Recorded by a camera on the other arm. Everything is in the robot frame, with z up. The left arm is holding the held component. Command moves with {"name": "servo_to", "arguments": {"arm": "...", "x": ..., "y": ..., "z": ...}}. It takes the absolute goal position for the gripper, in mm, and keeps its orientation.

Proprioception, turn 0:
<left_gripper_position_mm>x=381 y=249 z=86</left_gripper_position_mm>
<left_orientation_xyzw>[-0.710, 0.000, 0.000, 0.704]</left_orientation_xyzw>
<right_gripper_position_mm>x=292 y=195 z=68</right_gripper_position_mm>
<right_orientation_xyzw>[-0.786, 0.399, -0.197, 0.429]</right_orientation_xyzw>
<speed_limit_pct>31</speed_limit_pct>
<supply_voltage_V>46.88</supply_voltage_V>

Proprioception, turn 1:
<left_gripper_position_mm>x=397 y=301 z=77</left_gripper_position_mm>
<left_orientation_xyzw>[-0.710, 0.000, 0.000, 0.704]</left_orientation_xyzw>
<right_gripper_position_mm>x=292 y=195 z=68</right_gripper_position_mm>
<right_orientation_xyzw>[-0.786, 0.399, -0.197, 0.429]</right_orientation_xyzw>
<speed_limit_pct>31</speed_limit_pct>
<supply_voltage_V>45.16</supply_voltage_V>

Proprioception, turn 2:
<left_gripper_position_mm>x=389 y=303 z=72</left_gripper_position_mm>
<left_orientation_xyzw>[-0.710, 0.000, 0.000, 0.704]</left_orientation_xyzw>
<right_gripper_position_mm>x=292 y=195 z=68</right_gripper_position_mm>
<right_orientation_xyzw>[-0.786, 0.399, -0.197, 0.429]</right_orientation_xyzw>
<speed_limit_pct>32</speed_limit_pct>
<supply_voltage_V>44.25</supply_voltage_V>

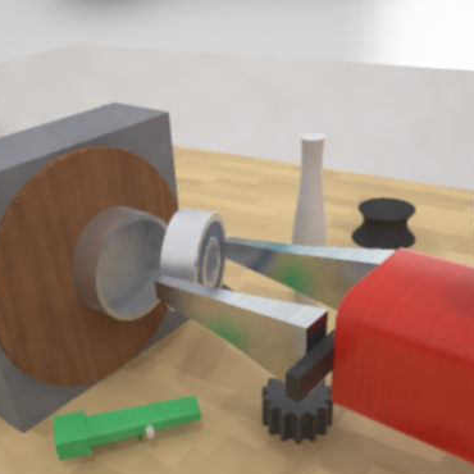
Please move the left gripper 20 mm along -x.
{"name": "servo_to", "arguments": {"arm": "left", "x": 369, "y": 303, "z": 72}}
